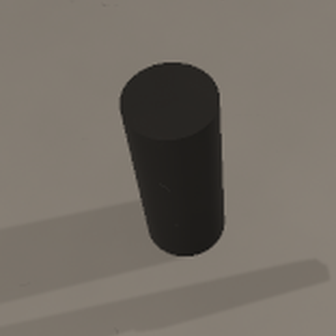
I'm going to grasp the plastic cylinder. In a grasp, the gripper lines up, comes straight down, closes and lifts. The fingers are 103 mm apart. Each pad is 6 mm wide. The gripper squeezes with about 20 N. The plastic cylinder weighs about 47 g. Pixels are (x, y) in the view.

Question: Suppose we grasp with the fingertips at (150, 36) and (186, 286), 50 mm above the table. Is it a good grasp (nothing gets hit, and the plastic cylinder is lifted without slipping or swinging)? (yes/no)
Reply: yes
